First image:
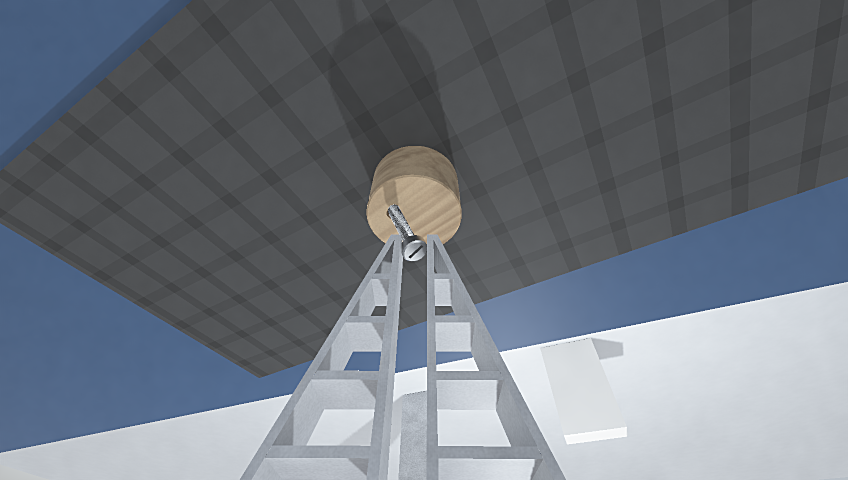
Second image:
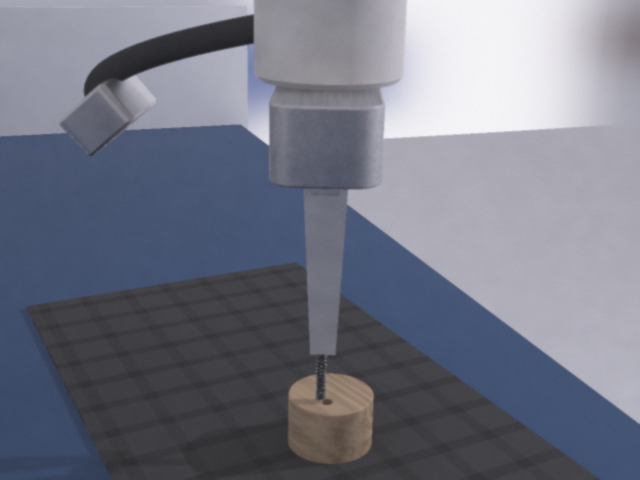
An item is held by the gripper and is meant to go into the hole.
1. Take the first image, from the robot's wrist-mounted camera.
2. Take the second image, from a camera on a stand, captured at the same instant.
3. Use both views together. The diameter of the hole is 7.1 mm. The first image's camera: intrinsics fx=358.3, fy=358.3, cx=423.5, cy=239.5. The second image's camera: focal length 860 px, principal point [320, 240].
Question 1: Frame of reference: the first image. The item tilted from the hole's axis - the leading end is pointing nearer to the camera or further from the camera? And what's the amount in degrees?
further, 4°

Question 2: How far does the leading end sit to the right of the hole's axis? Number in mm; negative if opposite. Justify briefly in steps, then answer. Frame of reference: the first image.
Leading end at [393, 209], hole at [393, 213]
Gap along the axis ≈ 1.1 mm
Pushed straight in, it lands at [393, 207]
Its miss has a component of 0.8 px to the left
Scale that way ≈ 2.03 px/mm
Offset = 0.8 / 2.03 = 0.4 mm
Answer: -0.4

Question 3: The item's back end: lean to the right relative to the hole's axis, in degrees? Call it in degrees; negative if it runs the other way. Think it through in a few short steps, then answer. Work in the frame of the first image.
Leading end at [393, 209]
30 mm back along its center line: [413, 246]
If it were straight, that would be at [388, 250]
The difference has a component of 24.5 px to the right
At about 2.34 px/mm, that's 24.5 / 2.34 = 10.5 mm
Its back end leans asin(10.5 / 30) = 20° that way, so its leading end points to the left
Answer: +20

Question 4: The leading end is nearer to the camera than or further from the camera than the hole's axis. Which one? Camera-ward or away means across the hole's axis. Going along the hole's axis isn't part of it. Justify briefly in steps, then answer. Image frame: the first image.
The first image: leading end at [393, 209], hole at [393, 213]
The second image: leading end at [320, 399], hole at [326, 401]
Let g be the gap along the axis, d the offset away from the first image's camera, and s the offset to the right in the first image
s ≈ -0.4 mm
In the first image it looks -2.2 mm out along the axis: 0.59 g + 0.8 d = -2.2
In the second image it looks 1.1 mm out along the axis: 0.87 g - 0.08 d + 0.49 s = 1.1
Solving: g = 1.2 mm, d = -3.6 mm
Answer: nearer
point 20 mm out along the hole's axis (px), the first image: [390, 239]
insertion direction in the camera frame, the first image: [0.01, -0.65, 0.76]
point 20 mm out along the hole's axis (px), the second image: [327, 369]
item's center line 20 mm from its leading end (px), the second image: [321, 363]
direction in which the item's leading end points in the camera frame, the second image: [-0.02, 1.00, -0.03]
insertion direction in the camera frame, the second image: [-0.02, 0.95, 0.32]
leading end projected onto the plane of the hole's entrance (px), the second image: [320, 401]

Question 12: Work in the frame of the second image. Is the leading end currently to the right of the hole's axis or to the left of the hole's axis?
left

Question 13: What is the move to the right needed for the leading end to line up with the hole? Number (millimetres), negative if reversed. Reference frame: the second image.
+3.5
